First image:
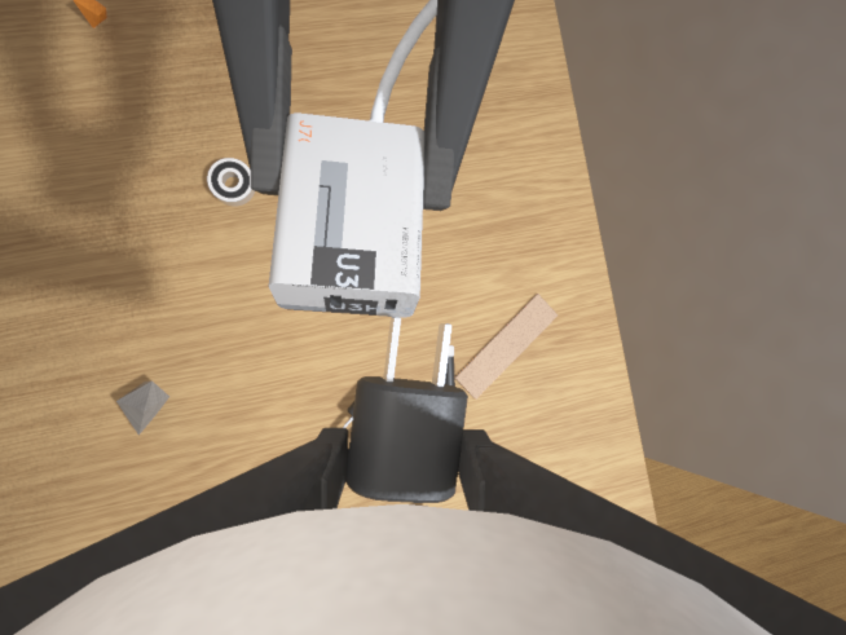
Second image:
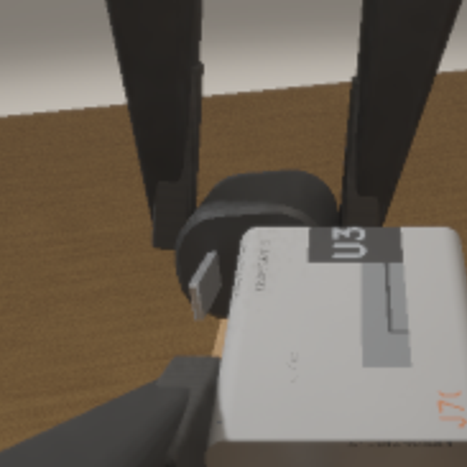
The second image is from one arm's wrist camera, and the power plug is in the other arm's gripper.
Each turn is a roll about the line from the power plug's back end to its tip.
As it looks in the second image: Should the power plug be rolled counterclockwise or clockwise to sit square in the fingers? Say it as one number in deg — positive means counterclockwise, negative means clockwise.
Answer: -11

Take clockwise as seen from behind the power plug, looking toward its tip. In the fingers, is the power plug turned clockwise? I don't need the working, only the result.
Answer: yes

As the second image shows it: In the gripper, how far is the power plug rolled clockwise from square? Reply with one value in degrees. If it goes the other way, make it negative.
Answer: -11

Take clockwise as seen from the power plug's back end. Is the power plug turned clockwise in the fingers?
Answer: yes
